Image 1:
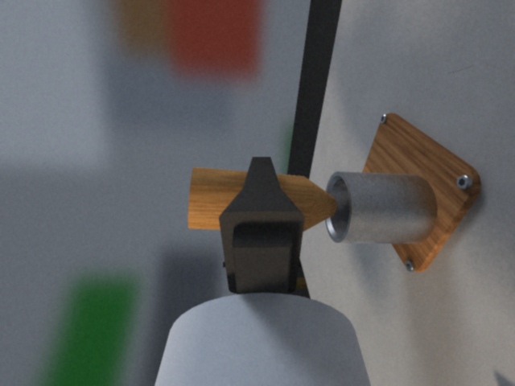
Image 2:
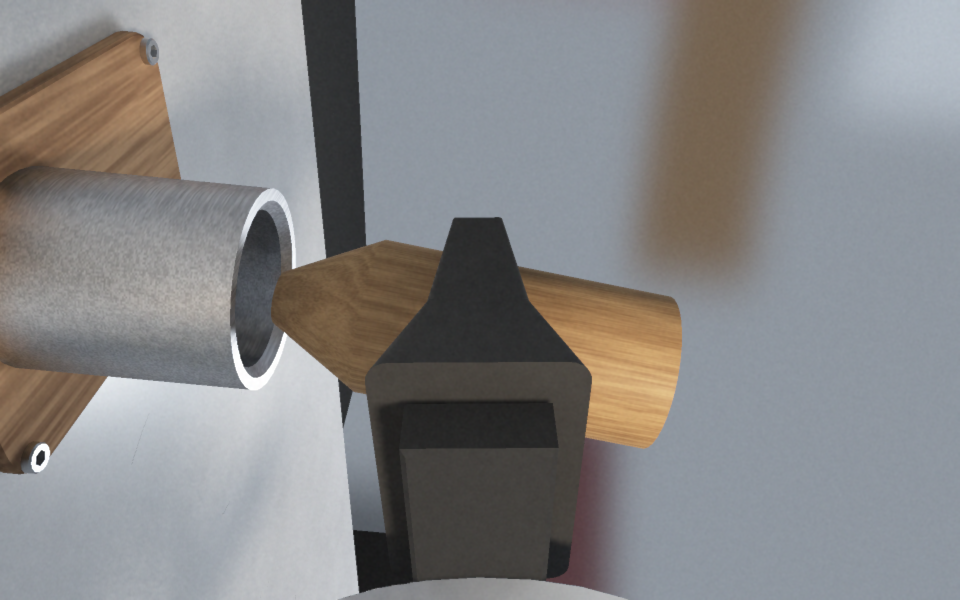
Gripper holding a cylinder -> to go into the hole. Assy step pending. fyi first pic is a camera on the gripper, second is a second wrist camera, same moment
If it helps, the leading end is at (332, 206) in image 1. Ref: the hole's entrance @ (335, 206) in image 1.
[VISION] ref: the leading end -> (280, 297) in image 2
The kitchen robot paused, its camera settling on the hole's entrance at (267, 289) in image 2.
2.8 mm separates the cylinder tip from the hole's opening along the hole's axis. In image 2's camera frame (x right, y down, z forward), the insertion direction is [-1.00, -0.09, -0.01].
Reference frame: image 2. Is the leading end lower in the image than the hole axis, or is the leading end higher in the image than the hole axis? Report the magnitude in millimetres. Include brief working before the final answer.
Leading end at (280, 297), hole at (267, 289)
Gap along the axis ≈ 2.8 mm
Pushed straight in, it lands at (266, 296)
Its miss has a component of 6.9 px toward the bottom of the picture
Scale that way ≈ 4.97 px/mm
Offset = 6.9 / 4.97 = 1.4 mm
So: Lower, 1.4 mm
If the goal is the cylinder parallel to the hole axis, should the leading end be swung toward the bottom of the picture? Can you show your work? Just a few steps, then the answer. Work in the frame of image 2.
Leading end at (280, 297)
50 mm back along its center line: (523, 345)
If it were straight, that would be at (527, 321)
The difference has a component of 25.1 px toward the bottom of the picture
At about 4.95 px/mm, that's 25.1 / 4.95 = 5.1 mm
Its tail end leans asin(5.1 / 50) = 6° that way, so its leading end points toward the top of the picture
So: Yes
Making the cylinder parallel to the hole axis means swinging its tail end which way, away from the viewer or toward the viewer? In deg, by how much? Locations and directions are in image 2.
0°
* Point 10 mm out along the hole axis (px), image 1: (318, 206)
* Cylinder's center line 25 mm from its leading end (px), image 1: (289, 203)
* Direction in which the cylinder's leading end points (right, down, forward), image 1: [0.98, 0.07, 0.19]
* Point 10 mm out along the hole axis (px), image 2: (317, 294)
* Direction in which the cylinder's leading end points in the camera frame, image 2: [-0.98, -0.20, -0.02]
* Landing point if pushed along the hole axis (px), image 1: (336, 206)
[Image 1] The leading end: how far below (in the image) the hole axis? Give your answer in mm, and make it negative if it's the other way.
-0.2
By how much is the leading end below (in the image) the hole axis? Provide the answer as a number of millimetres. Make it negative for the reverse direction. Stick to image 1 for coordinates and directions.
-0.2
